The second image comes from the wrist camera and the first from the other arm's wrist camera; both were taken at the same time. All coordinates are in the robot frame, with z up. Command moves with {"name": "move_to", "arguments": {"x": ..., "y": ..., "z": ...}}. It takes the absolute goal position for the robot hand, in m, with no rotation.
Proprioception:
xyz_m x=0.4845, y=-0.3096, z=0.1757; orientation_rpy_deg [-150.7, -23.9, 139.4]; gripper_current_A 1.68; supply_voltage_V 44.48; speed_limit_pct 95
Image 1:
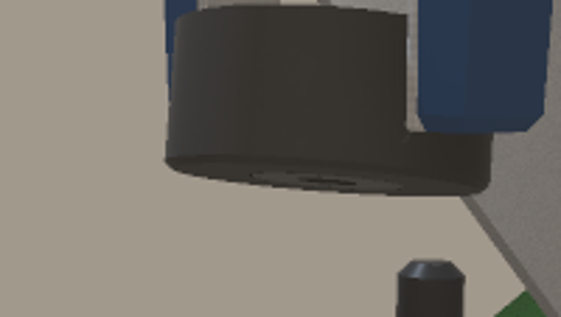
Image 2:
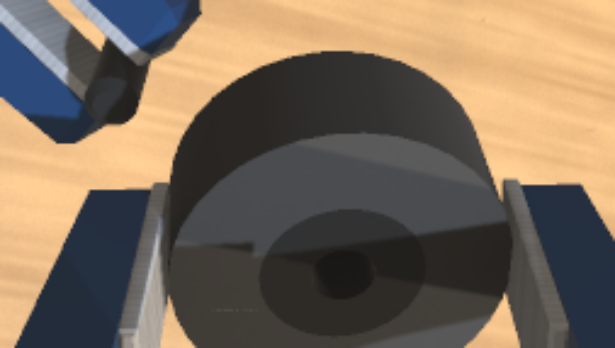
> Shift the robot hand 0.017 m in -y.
{"name": "move_to", "arguments": {"x": 0.4845, "y": -0.3266, "z": 0.1757}}
